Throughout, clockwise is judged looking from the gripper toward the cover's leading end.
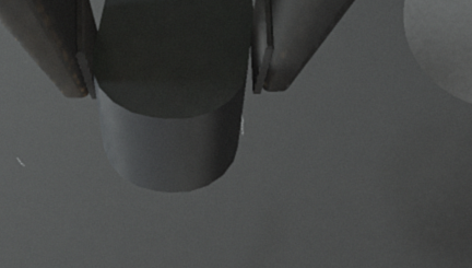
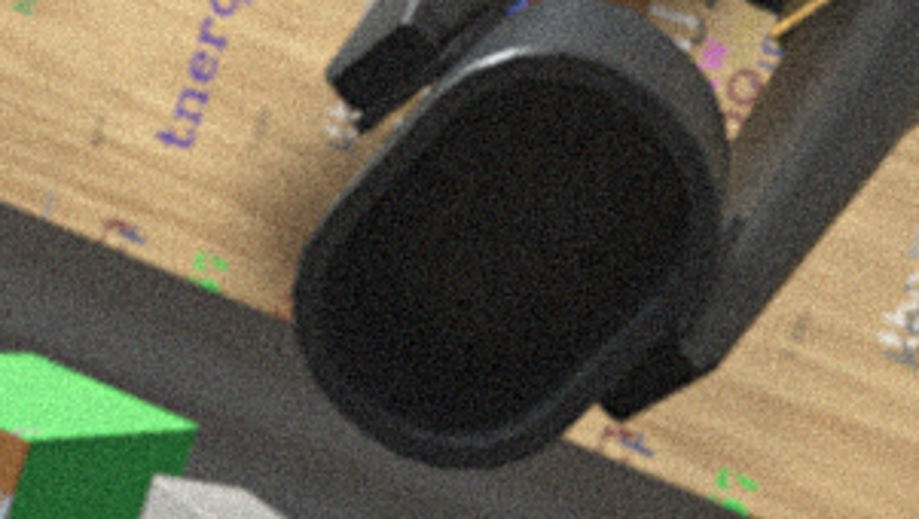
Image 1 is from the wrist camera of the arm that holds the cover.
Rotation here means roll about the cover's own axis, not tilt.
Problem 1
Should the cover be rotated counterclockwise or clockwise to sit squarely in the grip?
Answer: counterclockwise
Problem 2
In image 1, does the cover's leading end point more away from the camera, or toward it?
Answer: away
